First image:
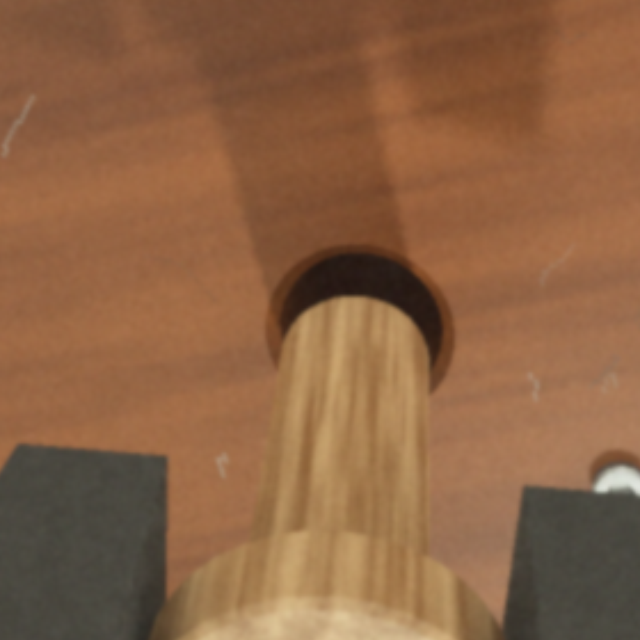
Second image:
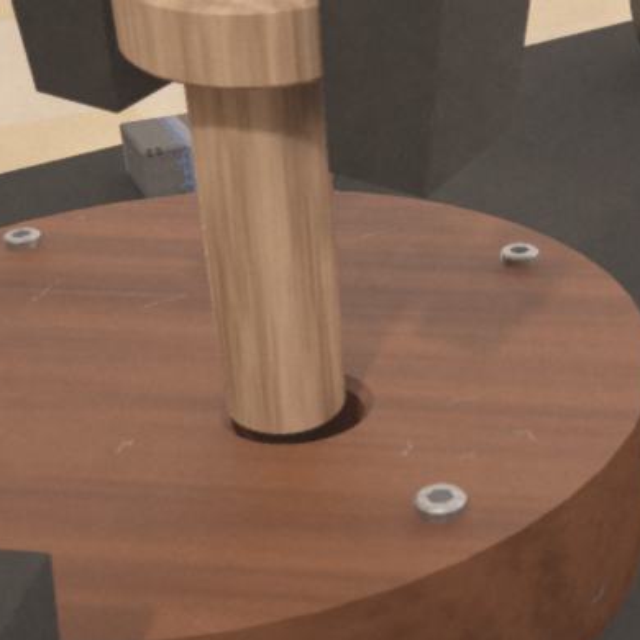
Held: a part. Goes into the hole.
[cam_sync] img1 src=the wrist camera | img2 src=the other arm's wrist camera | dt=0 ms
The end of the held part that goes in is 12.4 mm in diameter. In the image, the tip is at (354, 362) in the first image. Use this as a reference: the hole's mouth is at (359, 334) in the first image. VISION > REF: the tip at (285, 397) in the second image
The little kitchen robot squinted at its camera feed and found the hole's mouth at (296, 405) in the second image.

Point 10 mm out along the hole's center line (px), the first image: (342, 383)
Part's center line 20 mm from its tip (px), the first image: (343, 499)
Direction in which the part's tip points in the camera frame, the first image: [0.04, -0.46, 0.89]
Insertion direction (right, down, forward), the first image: [0.13, -0.37, 0.92]
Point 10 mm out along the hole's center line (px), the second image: (286, 320)
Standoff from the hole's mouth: 1.9 mm
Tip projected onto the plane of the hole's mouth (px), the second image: (287, 412)
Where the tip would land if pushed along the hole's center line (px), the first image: (357, 353)
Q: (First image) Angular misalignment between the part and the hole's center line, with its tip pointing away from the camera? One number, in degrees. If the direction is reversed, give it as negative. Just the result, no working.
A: -3.9
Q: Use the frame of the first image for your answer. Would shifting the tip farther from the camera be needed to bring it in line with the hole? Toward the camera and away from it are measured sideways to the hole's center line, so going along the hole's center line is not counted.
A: No
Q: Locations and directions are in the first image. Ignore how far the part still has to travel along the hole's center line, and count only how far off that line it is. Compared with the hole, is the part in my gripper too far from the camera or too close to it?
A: It's too far from the camera.
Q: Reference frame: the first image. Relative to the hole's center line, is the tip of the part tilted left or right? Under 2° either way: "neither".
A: Left
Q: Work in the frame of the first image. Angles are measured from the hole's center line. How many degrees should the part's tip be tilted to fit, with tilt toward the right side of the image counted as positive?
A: 6.9°
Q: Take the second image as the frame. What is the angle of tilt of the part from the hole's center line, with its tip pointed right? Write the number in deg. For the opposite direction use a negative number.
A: -1.4
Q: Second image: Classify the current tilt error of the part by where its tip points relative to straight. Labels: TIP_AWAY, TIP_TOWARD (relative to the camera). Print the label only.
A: TIP_AWAY
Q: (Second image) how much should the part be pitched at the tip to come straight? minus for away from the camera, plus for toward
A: +7.8°
